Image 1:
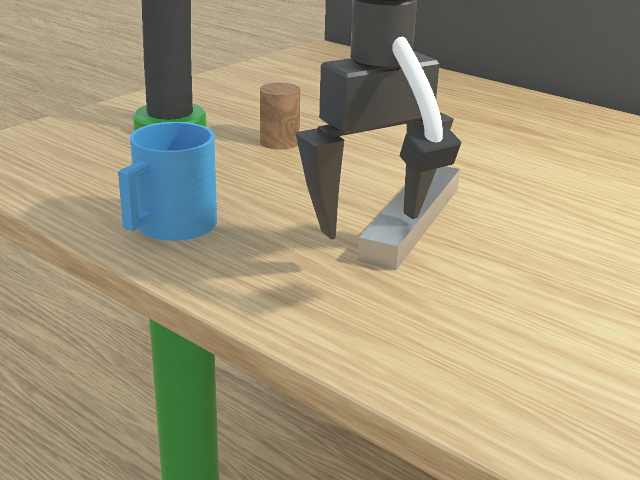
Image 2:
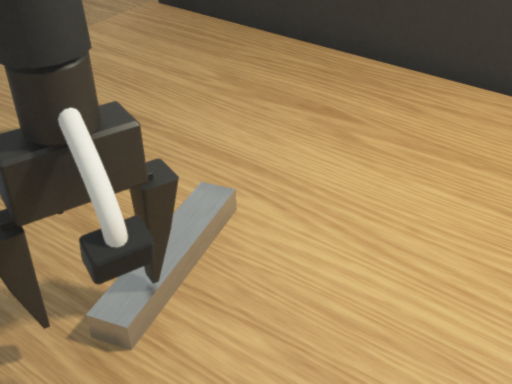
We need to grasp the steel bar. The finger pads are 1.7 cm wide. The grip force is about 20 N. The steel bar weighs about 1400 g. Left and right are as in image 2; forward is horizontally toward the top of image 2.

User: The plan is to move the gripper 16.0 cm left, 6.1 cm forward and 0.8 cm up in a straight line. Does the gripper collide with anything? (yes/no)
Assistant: yes
